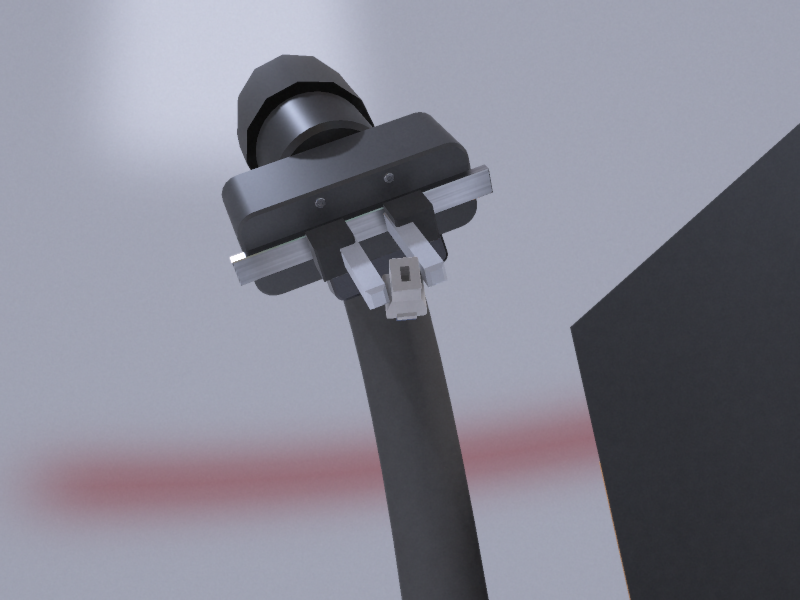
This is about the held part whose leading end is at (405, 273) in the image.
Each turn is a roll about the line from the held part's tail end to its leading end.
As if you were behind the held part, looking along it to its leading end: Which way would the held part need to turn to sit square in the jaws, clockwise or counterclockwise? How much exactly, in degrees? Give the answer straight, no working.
clockwise, 17°
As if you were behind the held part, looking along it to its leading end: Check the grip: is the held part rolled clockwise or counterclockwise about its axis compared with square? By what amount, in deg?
counterclockwise, 17°
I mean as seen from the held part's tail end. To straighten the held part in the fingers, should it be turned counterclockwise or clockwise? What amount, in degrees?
clockwise, 17°
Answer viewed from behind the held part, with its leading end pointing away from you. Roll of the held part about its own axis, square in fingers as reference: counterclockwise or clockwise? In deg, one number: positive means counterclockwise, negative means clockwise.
17
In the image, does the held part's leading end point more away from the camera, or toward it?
toward
